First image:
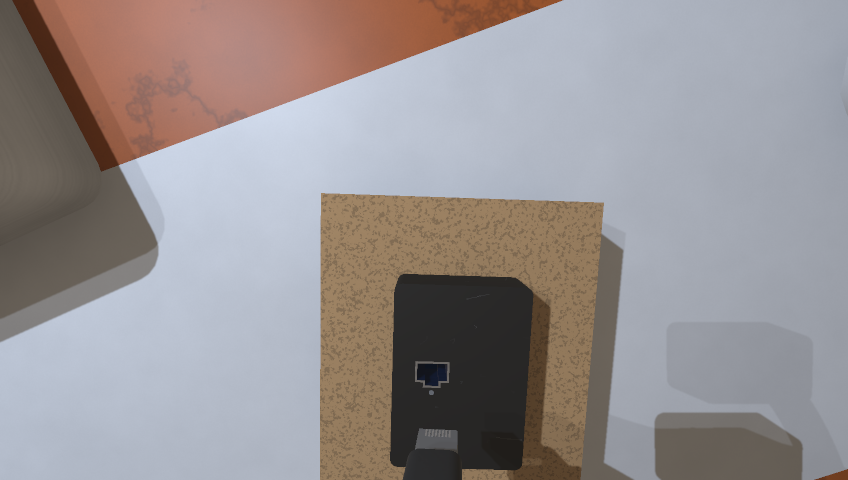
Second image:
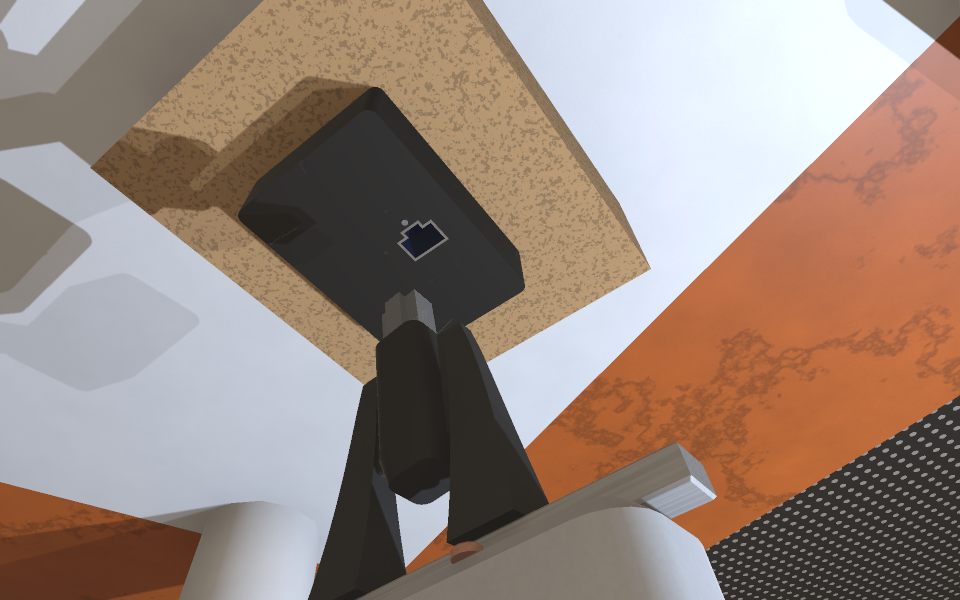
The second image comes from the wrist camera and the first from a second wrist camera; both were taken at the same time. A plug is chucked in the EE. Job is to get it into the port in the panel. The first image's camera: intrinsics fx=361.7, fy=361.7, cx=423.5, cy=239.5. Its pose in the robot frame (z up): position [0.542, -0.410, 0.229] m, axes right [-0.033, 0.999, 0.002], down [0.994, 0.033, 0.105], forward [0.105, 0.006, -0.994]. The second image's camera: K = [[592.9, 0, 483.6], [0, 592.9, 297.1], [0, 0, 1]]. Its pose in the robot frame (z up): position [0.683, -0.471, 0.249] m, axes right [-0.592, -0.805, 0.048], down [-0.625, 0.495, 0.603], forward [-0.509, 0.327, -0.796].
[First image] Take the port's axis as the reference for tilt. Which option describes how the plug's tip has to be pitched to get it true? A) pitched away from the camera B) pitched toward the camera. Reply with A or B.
B
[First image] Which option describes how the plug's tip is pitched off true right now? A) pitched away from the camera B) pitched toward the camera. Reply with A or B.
A
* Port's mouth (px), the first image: (432, 372)
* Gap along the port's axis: 36.9 mm
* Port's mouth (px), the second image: (422, 240)
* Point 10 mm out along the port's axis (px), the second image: (421, 258)
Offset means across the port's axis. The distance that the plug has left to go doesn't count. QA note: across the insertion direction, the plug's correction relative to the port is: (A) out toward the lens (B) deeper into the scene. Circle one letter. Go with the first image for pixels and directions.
A
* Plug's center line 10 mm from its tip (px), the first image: (436, 460)
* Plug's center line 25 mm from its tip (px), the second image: (413, 374)
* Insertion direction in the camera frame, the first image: [0.00, -0.10, 0.99]
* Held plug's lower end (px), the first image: (438, 439)
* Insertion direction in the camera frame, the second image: [-0.05, -0.60, 0.80]
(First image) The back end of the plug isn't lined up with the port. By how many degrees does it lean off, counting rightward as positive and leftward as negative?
-6°
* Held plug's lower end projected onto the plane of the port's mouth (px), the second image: (413, 235)
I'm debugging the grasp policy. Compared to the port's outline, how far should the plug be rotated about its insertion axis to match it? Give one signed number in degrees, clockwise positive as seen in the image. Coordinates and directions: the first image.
3°
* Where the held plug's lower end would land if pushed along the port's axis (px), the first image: (434, 380)
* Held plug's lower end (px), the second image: (406, 308)
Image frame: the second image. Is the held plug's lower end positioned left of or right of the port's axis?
Left
